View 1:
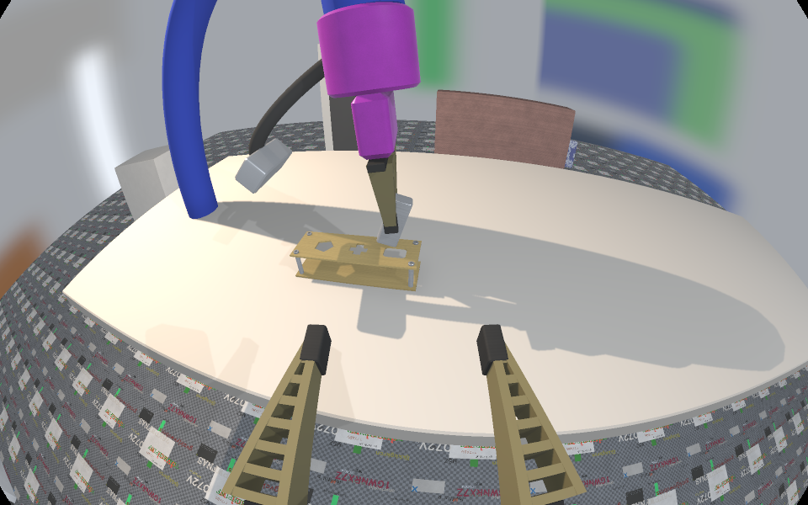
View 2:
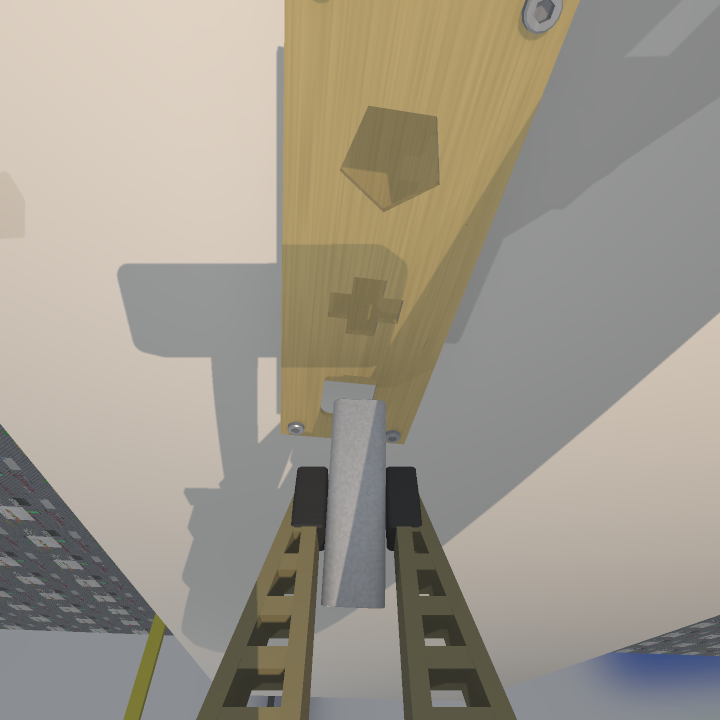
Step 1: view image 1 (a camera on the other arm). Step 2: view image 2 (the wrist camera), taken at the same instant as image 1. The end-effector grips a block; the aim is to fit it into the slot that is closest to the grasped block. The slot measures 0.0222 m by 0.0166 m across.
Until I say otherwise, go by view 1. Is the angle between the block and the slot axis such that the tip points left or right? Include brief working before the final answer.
Tip at [386, 240]
30 mm back along its center line: [396, 215]
If it were straight, that would be at [385, 213]
The difference has a component of 10.1 px right
At about 1.1 px/mm, that's 10.1 / 1.1 = 9.2 mm
Its tail end leans asin(9.2 / 30) = 18° that way, so its tip points left
Answer: Left
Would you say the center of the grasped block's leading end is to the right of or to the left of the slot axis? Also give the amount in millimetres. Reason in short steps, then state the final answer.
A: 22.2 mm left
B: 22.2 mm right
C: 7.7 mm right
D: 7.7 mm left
Tip at [386, 240], slot at [395, 252]
Gap along the axis ≈ 11.1 mm
Pushed straight in, it lands at [387, 249]
Its miss has a component of 7.8 px left
Scale that way ≈ 1.01 px/mm
Offset = 7.8 / 1.01 = 7.7 mm
Answer: D
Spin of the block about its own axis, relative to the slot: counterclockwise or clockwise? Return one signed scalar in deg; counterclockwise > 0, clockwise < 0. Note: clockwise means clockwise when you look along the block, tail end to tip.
8
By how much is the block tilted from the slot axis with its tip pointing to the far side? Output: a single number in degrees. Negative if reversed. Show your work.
If it were straight, the block would be seen about 56° from end-on
It's seen about 54° from end-on
Its tail end leans 56 - 54 = 2° to the near side, so its tip points to the far side
Answer: 2
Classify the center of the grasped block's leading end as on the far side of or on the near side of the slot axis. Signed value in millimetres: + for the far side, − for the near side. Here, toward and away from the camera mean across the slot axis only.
4.5
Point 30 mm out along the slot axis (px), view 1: [394, 226]
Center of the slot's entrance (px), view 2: [347, 398]
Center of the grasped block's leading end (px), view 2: [359, 411]
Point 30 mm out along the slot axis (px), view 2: [345, 484]
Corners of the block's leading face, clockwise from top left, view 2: [333, 398], [386, 399], [383, 422], [336, 420]
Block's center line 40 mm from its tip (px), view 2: [354, 564]
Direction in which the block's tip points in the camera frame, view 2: [0.04, -0.90, 0.44]
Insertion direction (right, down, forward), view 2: [0.01, -0.71, 0.70]
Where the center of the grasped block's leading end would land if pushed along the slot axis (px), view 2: [360, 382]
